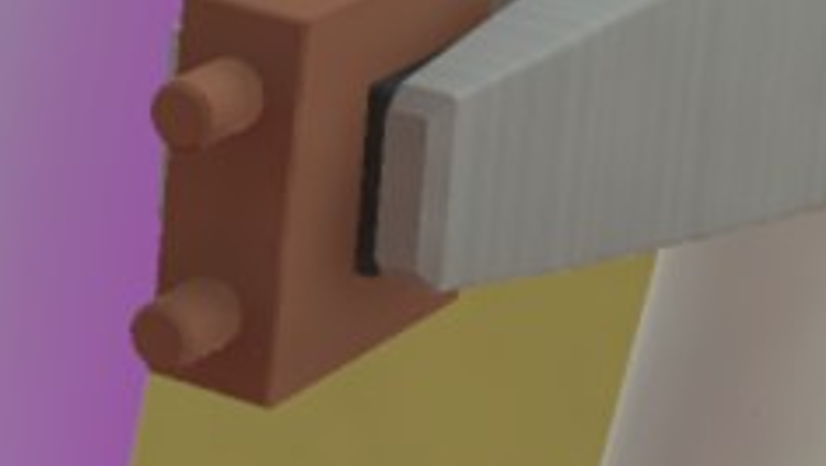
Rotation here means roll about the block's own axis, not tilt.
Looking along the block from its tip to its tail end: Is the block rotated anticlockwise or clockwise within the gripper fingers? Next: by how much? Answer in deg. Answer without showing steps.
1.7° clockwise
